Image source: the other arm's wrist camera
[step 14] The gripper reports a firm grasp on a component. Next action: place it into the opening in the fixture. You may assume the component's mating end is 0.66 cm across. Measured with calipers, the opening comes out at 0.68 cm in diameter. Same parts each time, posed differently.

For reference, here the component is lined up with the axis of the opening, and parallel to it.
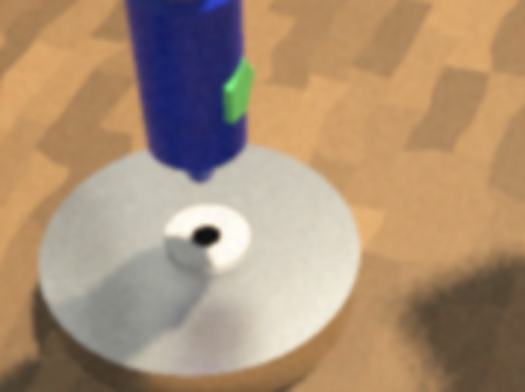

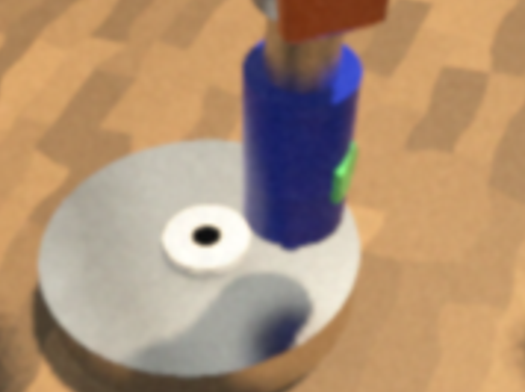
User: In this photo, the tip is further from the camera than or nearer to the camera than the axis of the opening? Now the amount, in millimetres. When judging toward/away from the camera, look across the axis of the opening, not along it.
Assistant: 11 mm nearer

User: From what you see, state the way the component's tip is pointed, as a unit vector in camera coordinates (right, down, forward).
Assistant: [0.00, 0.57, 0.82]

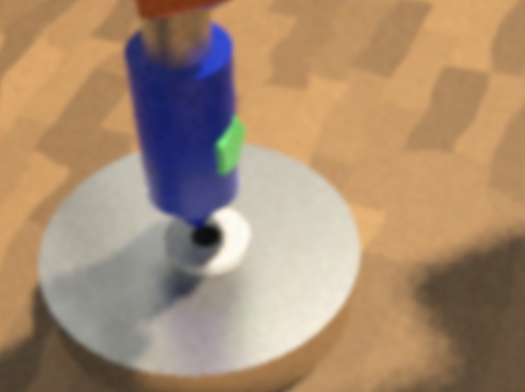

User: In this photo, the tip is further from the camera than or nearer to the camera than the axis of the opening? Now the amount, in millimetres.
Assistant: 3 mm further

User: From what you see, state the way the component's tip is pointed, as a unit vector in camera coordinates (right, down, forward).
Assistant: [0.03, 0.60, 0.80]

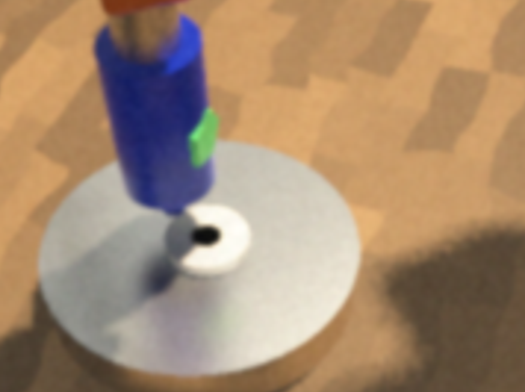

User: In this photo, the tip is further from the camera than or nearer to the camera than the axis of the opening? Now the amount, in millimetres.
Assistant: 6 mm further

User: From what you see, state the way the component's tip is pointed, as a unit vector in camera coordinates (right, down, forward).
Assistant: [0.05, 0.57, 0.82]

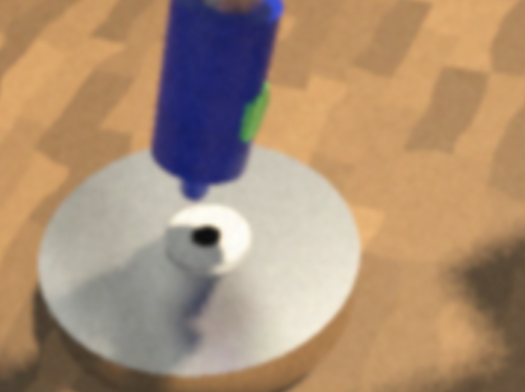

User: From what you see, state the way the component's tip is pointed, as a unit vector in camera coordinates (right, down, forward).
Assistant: [-0.18, 0.68, 0.71]

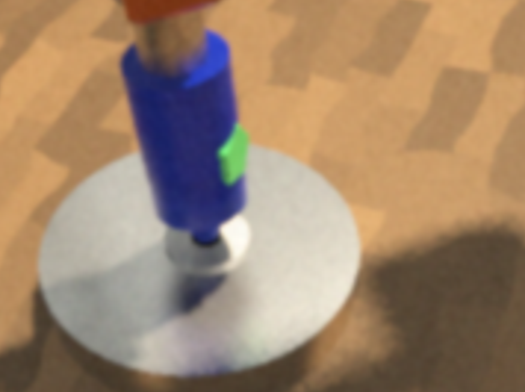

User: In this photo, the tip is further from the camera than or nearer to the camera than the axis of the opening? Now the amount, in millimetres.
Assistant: 2 mm nearer

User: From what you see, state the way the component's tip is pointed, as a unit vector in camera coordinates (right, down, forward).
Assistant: [0.10, 0.63, 0.77]

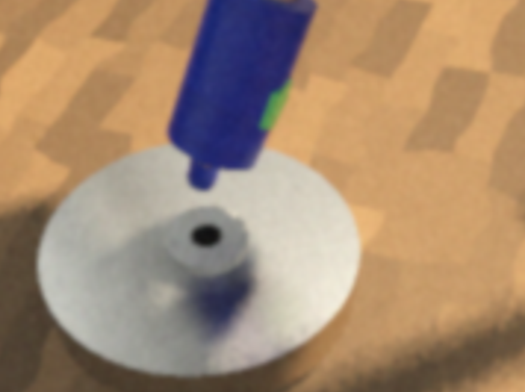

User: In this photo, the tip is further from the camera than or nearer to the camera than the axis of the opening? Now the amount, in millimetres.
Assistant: 4 mm further

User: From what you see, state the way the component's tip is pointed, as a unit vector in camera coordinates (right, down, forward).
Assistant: [-0.33, 0.74, 0.59]

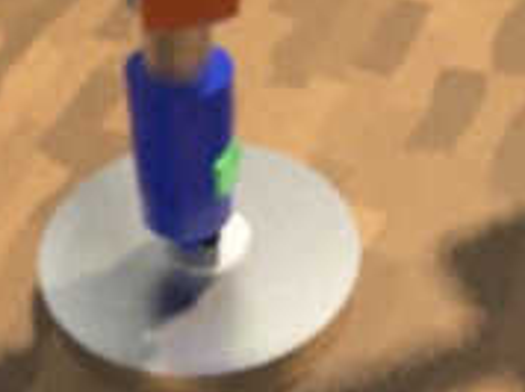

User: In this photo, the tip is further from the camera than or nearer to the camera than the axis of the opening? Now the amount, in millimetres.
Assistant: 2 mm nearer

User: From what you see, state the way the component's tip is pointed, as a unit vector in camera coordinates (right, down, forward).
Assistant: [-0.01, 0.64, 0.77]
